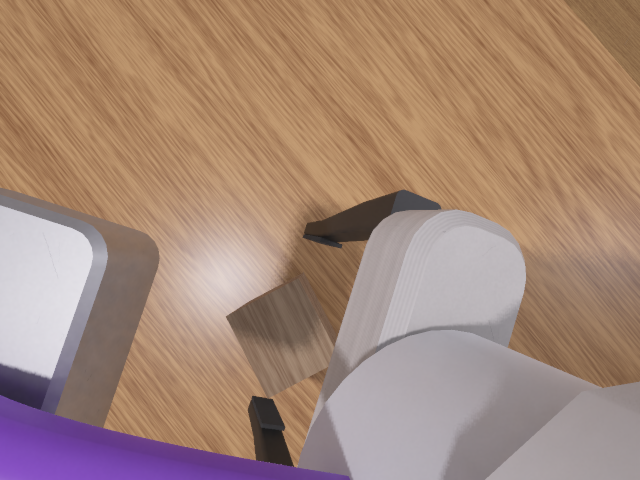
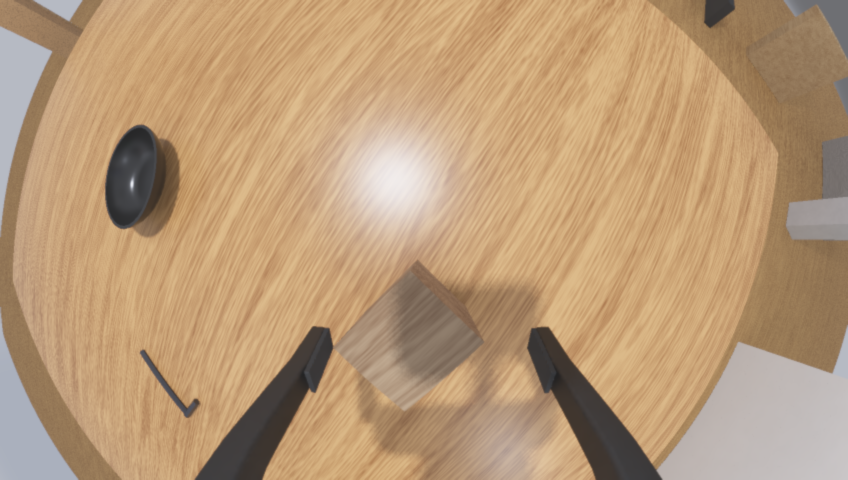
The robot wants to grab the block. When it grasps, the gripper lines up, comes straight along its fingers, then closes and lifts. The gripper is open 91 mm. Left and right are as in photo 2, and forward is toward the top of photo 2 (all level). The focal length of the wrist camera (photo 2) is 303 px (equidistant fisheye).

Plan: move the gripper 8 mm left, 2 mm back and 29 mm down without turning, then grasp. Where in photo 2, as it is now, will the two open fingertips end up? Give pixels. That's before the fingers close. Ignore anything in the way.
(333, 324) and (498, 326)

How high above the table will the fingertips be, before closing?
36 mm

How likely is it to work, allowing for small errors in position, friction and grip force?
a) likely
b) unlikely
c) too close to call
a
